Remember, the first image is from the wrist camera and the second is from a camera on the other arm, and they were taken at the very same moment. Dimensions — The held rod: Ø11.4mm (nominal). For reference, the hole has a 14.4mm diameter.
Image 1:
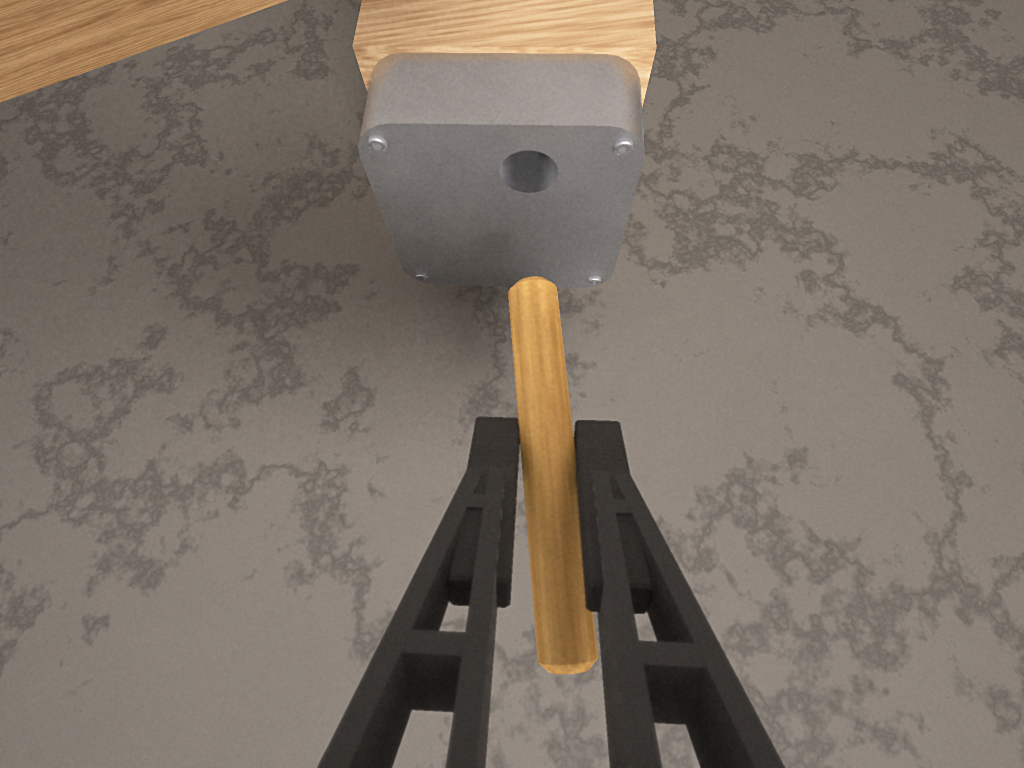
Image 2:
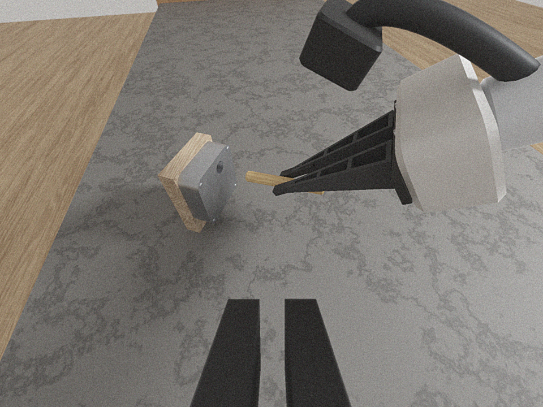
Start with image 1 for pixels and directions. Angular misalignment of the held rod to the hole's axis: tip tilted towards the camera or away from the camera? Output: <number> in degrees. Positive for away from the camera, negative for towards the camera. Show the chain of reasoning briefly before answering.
Tip at [531, 284]
50 mm back along its center line: [552, 501]
If it were straight, that would be at [524, 500]
The difference has a component of 1.7 px away from the camera
At about 0.79 px/mm, that's 1.7 / 0.79 = 2.2 mm
Its tail end leans asin(2.2 / 50) = 3° that way, so its tip points towards the camera
Answer: -3
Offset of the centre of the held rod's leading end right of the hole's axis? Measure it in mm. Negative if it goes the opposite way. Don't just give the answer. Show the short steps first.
Tip at [531, 284], hole at [528, 172]
Gap along the axis ≈ 28.9 mm
Pushed straight in, it lands at [535, 185]
Its miss has a component of 6.8 px right
Scale that way ≈ 4.02 px/mm
Offset = 6.8 / 4.02 = 1.7 mm
Answer: +1.7
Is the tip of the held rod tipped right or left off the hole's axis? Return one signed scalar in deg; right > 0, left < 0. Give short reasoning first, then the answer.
Tip at [531, 284]
50 mm back along its center line: [552, 501]
If it were straight, that would be at [524, 500]
The difference has a component of 28.3 px right
At about 4.93 px/mm, that's 28.3 / 4.93 = 5.7 mm
Its tail end leans asin(5.7 / 50) = 7° that way, so its tip points left
Answer: -7
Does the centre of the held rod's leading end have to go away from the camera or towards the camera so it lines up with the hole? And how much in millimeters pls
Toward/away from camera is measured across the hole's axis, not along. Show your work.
Image 1: tip at [531, 284], hole at [528, 172]
Image 2: tip at [246, 175], hole at [219, 167]
Let g be the gap along the axis, d the offset away from image 1's camera, and s the offset to the right in image 1
s ≈ 1.7 mm
In image 1 it looks 24.4 mm out along the axis: 0.74 g + 0.67 d - 0.01 s = 24.4
In image 2 it looks 2.0 mm across the axis (down is positive): 0.7 d - 0.72 s = 2.0
Solving: g = 28.8 mm, d = 4.6 mm
Answer: 4.6 mm towards
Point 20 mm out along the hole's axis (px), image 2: [237, 171]
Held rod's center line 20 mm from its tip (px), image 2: [265, 179]
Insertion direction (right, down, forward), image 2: [-0.95, -0.24, 0.21]
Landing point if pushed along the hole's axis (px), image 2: [221, 170]
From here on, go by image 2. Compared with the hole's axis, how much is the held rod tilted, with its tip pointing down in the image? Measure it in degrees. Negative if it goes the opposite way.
+3
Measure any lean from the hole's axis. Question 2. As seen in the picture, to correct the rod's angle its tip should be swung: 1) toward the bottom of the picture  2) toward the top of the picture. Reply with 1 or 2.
2
